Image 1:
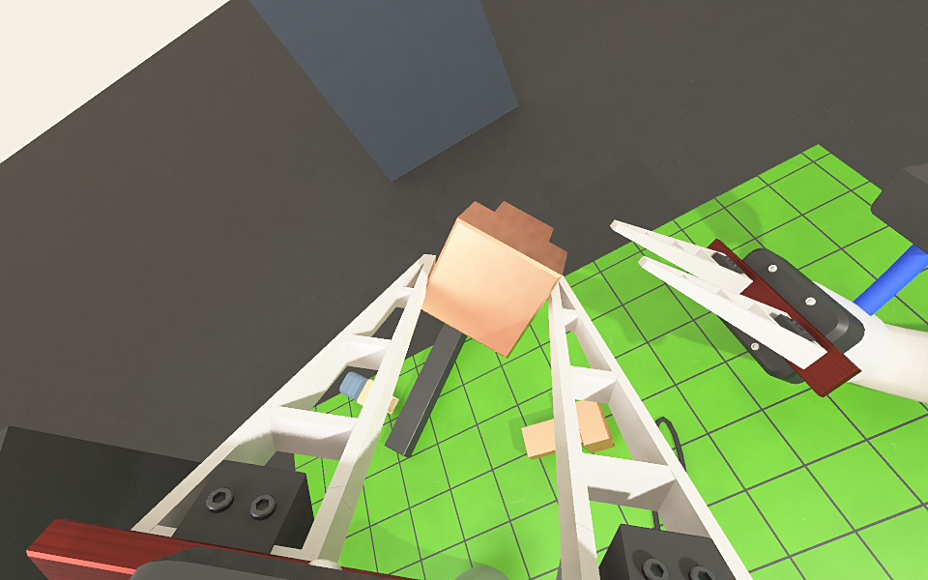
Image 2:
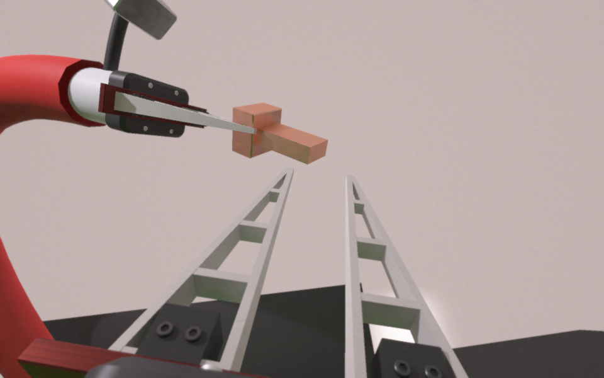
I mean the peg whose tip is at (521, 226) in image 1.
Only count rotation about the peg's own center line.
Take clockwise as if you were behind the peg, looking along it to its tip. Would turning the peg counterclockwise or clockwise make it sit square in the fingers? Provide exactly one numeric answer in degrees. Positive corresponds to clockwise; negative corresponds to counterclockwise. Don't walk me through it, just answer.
-19.2
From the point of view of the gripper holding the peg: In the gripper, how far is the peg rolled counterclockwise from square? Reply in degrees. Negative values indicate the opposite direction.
-19.2
